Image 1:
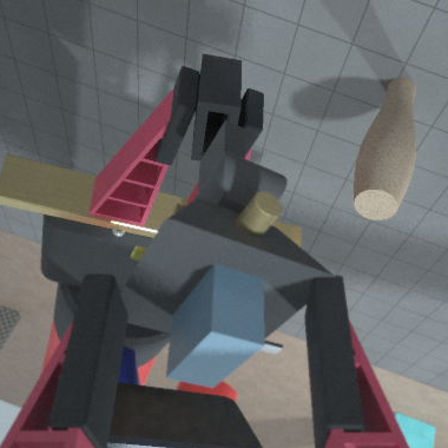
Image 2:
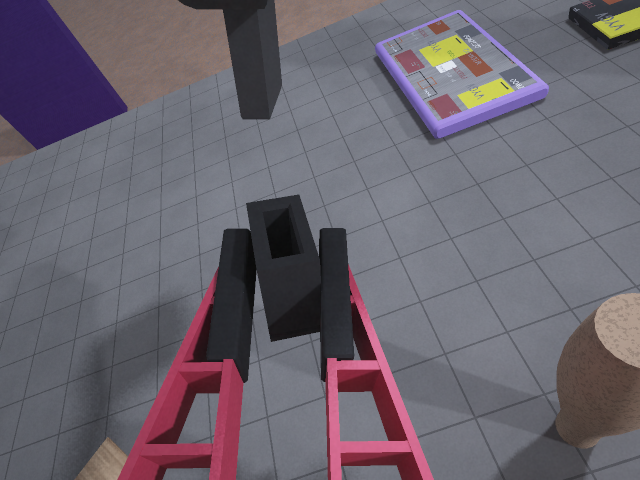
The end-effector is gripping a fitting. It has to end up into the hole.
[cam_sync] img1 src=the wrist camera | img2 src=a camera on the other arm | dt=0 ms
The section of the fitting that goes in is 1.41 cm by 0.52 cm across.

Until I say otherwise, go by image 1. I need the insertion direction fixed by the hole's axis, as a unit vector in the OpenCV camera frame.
[0.01, -0.82, 0.57]
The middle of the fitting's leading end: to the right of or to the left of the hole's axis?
right
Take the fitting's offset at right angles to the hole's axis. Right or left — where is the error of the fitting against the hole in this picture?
Right
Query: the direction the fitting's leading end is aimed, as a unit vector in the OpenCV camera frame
[0.01, -0.83, 0.56]
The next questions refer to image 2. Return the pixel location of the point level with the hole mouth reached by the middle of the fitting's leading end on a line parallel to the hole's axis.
(274, 189)
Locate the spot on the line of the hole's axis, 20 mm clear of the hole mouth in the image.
(268, 139)
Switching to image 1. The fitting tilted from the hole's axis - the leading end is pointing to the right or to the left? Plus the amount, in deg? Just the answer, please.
0°
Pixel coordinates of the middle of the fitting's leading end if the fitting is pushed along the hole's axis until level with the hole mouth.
(224, 94)
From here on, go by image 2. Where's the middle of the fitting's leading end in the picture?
(263, 102)
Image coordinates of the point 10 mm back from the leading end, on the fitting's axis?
(256, 47)
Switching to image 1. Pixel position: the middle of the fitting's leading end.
(222, 144)
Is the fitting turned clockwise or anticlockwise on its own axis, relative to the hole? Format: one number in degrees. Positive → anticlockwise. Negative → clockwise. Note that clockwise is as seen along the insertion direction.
-18
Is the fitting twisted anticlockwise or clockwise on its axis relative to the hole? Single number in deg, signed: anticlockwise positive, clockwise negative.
-18
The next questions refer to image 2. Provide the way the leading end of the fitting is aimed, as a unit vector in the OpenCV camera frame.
[0.03, 0.72, 0.69]
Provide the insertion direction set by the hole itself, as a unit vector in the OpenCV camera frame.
[0.04, 0.72, 0.69]
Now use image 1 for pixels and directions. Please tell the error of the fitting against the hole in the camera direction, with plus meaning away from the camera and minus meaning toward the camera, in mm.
-13 mm
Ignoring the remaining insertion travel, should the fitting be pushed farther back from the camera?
Yes.
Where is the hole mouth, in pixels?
(214, 135)
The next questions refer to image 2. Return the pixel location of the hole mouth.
(280, 229)
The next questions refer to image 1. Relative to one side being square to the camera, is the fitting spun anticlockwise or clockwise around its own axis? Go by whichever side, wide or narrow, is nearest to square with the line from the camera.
clockwise
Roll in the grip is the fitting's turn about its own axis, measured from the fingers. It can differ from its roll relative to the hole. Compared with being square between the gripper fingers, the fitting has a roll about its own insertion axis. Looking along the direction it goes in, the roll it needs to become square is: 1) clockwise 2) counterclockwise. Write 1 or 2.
2
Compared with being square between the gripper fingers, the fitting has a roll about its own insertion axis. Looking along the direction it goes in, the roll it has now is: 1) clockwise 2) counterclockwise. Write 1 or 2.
1
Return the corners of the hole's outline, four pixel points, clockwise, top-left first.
(208, 112), (227, 115), (220, 155), (202, 153)
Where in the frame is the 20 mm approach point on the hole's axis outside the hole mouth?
(211, 184)
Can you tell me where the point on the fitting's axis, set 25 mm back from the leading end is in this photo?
(218, 222)
